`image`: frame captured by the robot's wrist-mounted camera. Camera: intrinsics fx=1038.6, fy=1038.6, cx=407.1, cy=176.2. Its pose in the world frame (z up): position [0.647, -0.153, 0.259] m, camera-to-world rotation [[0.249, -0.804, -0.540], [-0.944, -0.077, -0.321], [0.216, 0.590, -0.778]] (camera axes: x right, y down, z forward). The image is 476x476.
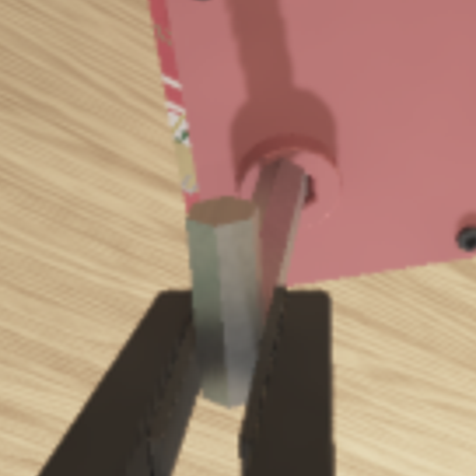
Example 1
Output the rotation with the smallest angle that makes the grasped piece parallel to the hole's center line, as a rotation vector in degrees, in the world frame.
[16, -11, 0]
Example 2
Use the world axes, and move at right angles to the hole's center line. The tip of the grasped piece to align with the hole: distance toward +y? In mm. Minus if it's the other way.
-2.0
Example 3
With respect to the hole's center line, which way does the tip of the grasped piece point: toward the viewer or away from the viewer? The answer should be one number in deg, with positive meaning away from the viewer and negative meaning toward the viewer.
16
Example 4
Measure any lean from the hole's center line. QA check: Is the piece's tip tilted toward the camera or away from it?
The tip is tilted 16° away from the camera.
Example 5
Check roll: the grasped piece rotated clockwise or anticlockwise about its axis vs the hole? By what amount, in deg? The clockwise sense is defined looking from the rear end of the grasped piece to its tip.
clockwise, 2°
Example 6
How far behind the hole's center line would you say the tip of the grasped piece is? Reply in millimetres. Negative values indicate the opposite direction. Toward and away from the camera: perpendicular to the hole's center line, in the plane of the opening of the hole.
-3.9
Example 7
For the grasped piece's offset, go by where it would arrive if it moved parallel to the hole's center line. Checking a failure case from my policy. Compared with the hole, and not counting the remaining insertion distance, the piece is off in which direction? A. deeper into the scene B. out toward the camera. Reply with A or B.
B
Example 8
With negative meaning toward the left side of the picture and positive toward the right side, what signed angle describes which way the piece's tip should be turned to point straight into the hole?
-11°
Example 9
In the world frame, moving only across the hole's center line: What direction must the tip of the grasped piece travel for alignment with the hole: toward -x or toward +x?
-x
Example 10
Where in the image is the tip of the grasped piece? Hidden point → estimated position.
(284, 179)
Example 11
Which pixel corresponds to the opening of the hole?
(290, 192)
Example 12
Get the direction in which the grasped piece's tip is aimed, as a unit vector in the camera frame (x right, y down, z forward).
[0.00, -0.38, 0.92]
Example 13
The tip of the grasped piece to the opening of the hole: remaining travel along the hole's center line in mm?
1.3 mm
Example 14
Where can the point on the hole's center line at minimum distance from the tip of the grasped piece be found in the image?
(291, 196)
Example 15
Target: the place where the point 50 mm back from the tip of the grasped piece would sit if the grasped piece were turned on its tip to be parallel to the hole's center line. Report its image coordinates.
(333, 415)
